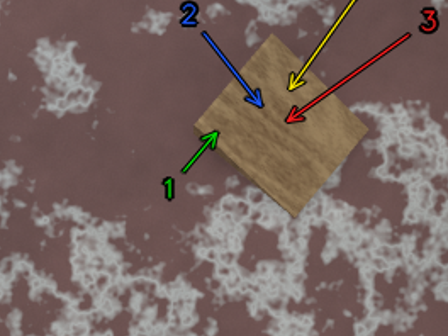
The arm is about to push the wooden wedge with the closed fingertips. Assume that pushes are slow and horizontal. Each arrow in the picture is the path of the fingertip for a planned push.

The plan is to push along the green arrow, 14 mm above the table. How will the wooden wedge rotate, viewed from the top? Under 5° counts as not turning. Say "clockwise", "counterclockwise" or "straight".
clockwise
